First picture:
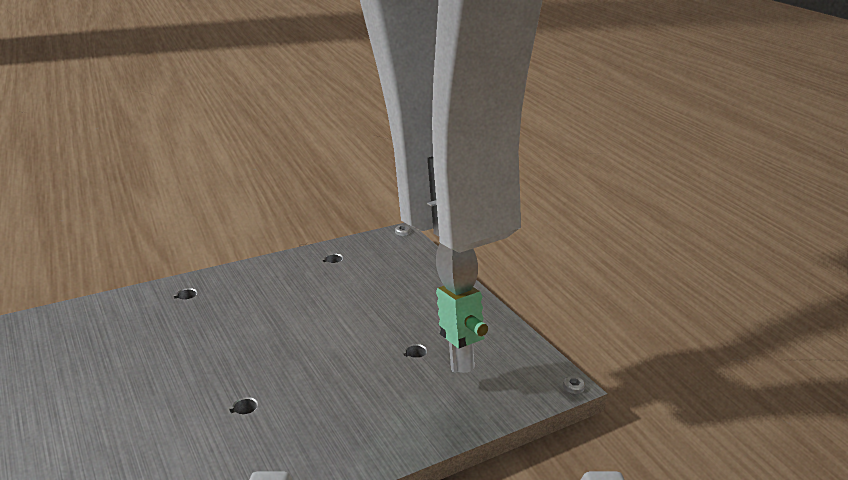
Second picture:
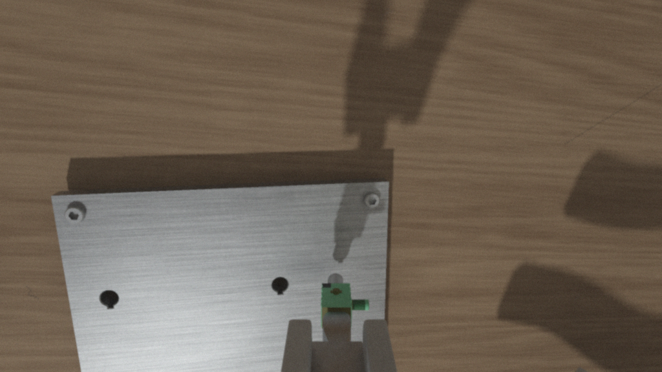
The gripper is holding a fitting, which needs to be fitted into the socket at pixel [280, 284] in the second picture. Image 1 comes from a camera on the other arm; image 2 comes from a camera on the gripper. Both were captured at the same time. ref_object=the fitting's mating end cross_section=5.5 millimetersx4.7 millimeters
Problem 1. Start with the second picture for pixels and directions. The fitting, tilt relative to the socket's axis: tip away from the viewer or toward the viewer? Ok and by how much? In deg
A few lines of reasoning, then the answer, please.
If it were straight, the fitting would be seen about 28° from end-on
It's seen about 29° from end-on
Its tail end leans 29 - 28 = 1° away from the viewer, so its tip points toward the viewer
Answer: Toward, 1°
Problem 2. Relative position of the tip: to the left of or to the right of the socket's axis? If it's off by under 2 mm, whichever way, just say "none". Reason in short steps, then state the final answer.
Tip at (335, 279), socket at (280, 284)
Gap along the axis ≈ 5.6 mm
Pushed straight in, it lands at (332, 271)
Its miss has a component of 53.9 px to the right
Scale that way ≈ 3.2 px/mm
Offset = 53.9 / 3.2 = 16.8 mm
Answer: Right
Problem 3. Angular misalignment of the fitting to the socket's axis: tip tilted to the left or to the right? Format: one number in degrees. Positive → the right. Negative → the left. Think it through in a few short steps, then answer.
Tip at (335, 279)
30 mm back along its center line: (337, 343)
If it were straight, that would be at (357, 337)
The difference has a component of 21.6 px to the left
At about 4.24 px/mm, that's 21.6 / 4.24 = 5.1 mm
Its tail end leans asin(5.1 / 30) = 10° that way, so its tip points to the right
Answer: 10
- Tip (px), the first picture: (464, 367)
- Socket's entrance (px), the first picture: (416, 350)
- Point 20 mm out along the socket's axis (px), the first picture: (419, 282)
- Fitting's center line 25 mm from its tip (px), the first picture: (457, 268)
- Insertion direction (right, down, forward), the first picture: [-0.04, 0.87, 0.49]
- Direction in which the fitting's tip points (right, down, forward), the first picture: [0.08, 0.92, 0.38]
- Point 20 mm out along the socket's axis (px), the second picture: (283, 319)
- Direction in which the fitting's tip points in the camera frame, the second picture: [0.00, -0.29, 0.96]
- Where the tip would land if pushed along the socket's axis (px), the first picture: (462, 386)
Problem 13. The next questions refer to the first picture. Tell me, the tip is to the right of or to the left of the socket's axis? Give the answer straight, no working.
Right
